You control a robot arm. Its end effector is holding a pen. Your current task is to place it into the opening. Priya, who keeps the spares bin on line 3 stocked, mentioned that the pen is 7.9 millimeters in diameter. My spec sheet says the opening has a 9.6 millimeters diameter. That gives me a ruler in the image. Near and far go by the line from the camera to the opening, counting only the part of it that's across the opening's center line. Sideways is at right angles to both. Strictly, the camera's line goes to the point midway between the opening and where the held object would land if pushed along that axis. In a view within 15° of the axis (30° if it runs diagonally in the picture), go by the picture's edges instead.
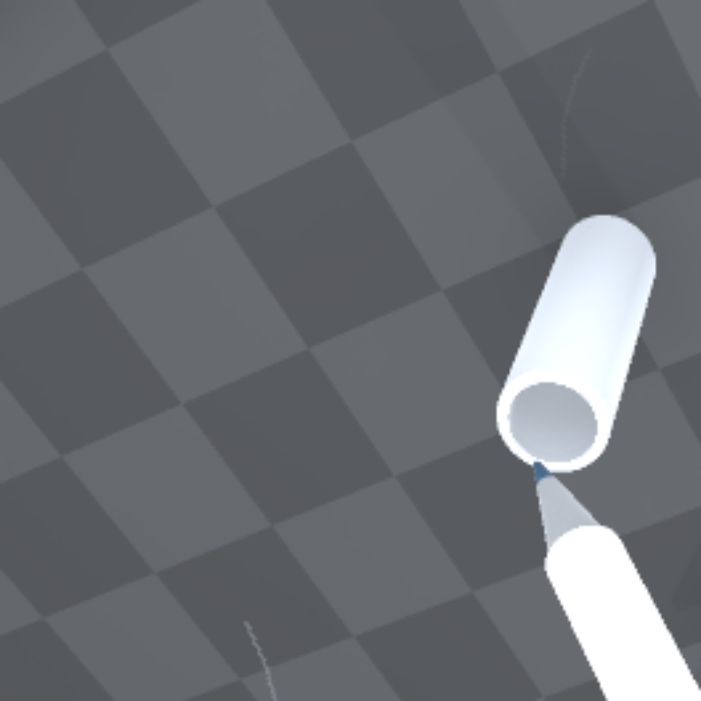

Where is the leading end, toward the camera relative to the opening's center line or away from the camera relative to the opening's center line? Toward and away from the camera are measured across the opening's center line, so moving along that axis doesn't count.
away
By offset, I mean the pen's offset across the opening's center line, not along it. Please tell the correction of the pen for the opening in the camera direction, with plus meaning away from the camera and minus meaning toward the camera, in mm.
-1.3 mm
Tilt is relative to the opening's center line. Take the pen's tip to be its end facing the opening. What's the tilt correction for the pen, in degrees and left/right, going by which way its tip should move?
28° right
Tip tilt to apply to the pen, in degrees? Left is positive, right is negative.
-28°
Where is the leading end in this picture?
(536, 463)
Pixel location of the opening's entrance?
(552, 423)
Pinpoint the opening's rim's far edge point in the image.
(540, 460)
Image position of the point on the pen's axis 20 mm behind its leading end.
(598, 586)
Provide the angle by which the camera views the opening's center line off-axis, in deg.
30
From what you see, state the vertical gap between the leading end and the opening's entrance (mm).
6.6
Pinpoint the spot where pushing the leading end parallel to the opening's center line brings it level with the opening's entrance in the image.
(547, 432)
